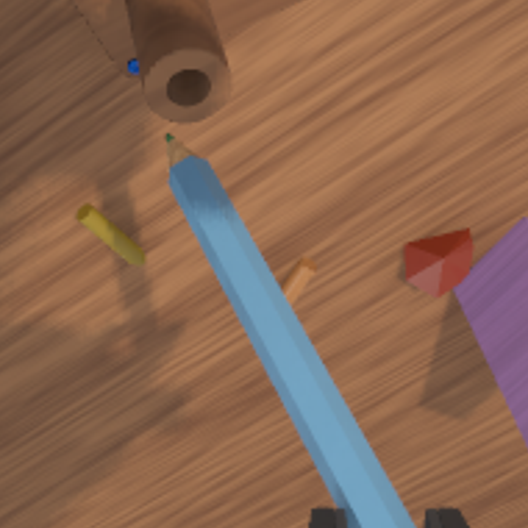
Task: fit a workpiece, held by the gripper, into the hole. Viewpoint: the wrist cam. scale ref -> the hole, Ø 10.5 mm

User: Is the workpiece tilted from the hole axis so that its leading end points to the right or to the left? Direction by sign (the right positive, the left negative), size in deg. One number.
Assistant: -12

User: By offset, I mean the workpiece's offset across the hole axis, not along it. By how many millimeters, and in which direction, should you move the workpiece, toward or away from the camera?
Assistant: 2 mm toward the camera

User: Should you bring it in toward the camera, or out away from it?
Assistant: In toward the camera

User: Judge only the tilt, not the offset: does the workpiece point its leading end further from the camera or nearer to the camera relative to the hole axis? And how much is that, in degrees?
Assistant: Nearer, 9°

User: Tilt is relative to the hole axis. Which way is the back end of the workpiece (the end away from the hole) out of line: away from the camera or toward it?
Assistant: Away from the camera

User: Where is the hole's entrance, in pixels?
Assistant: x=188, y=87

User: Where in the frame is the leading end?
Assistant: x=167, y=135

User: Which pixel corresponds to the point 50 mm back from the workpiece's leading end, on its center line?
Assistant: x=259, y=302

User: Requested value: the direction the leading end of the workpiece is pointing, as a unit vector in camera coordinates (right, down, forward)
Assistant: [-0.41, -0.71, 0.58]

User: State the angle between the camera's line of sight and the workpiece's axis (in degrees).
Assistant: 48°

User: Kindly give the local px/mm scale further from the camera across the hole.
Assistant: 3.5

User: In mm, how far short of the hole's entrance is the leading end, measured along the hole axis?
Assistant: 13 mm

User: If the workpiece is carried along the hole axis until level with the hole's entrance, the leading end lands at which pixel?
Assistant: x=160, y=100

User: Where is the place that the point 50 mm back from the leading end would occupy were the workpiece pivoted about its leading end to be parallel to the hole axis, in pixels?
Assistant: x=203, y=295

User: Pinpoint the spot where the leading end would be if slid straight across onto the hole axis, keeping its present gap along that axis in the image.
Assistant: x=197, y=122

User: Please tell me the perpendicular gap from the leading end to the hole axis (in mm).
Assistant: 7 mm
